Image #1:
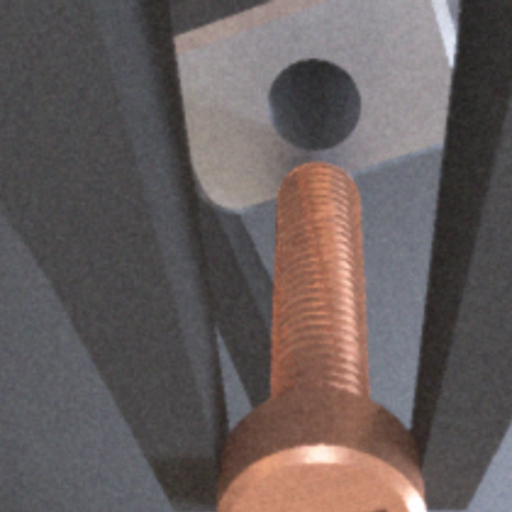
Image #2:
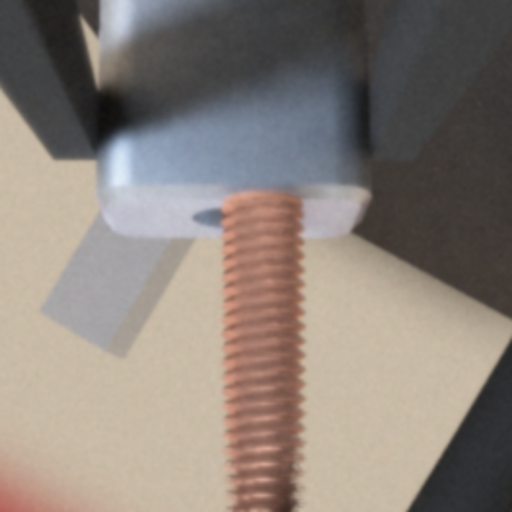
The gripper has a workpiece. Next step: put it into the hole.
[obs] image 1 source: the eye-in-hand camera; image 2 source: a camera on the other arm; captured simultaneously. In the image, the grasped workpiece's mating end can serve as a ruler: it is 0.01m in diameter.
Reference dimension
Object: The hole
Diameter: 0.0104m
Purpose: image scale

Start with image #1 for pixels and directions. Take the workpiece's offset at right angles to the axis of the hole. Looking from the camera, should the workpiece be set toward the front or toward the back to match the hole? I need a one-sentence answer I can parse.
It should be set toward the front.

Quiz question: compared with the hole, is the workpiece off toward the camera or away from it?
Away from it

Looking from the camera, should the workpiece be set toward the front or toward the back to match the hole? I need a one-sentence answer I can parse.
It should be set toward the front.
